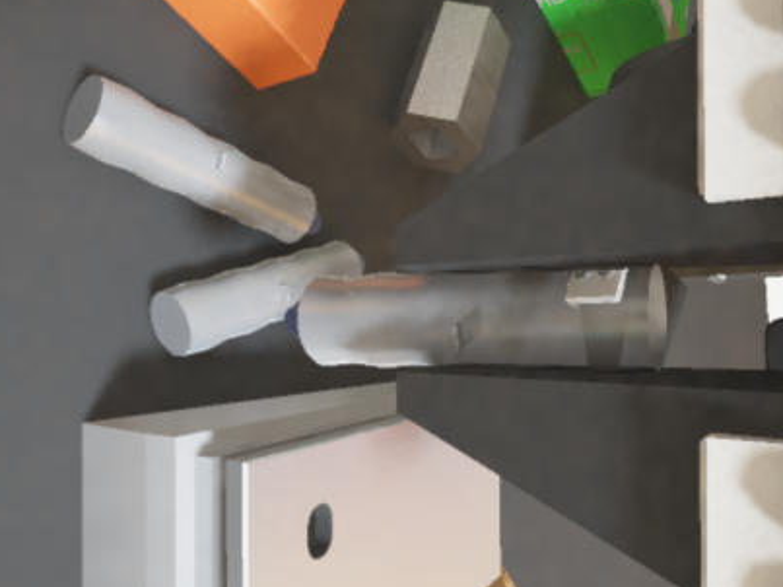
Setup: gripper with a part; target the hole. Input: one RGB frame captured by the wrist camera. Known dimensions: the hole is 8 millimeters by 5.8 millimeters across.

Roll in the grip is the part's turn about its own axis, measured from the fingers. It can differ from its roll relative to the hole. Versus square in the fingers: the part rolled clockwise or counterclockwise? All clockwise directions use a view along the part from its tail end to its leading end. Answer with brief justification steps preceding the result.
Across its leading end, its midline runs from (287, 310) to (292, 331)
Square in the fingers, that would run from (289, 309) to (290, 331)
So it's rolled about 20° counterclockwise
Final answer: counterclockwise

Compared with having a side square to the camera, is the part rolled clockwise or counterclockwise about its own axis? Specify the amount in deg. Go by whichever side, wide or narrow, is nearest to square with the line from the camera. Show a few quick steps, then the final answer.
Across its leading end, its midline runs from (287, 310) to (292, 331)
Square to the camera, that would run from (289, 309) to (290, 331)
So it's rolled about 20° counterclockwise
Final answer: 20 deg counterclockwise

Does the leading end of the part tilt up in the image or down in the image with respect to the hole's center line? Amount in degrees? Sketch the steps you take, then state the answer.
Leading end at (290, 320)
30 mm back along its center line: (493, 318)
If it were straight, that would be at (493, 319)
The difference has a component of 0.6 px up in the image
At about 8.66 px/mm, that's 0.6 / 8.66 = 0.1 mm
Its tail end leans asin(0.1 / 30) = 0° that way
Final answer: 0 deg

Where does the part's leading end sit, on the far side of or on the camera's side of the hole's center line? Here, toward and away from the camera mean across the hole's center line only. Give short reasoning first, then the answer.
Leading end at (290, 320), hole at (320, 531)
Gap along the axis ≈ 2.9 mm
Pushed straight in, it lands at (273, 320)
Its miss has a component of 74.9 px towards the camera
Scale that way ≈ 4.58 px/mm
Offset = 74.9 / 4.58 = 16.4 mm
Final answer: camera's side

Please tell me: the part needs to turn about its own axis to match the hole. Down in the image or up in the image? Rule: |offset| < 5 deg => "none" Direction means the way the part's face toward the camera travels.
up

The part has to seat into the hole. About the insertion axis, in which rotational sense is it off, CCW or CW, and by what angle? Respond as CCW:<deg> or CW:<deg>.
CCW:20
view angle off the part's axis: 48 deg
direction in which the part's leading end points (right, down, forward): [-0.88, 0.01, 0.47]
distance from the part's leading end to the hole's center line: 33.1 mm
